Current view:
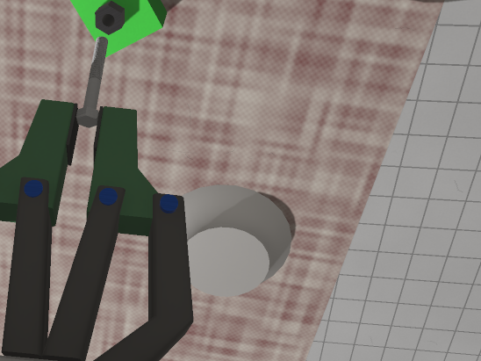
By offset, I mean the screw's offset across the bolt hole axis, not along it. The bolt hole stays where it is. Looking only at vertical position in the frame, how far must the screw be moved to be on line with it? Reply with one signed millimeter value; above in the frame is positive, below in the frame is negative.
+2.9 mm
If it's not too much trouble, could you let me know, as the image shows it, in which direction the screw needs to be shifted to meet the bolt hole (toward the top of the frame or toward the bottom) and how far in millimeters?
Toward the top of the frame, 2.9 mm
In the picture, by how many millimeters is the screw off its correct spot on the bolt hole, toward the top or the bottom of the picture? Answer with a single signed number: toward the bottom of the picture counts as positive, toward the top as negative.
+2.9 mm
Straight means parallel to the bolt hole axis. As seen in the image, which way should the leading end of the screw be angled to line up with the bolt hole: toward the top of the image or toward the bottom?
bottom
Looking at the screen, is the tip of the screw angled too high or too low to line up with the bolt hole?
Too high
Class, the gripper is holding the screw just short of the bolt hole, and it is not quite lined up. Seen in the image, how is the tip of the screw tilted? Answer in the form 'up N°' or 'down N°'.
up 28°
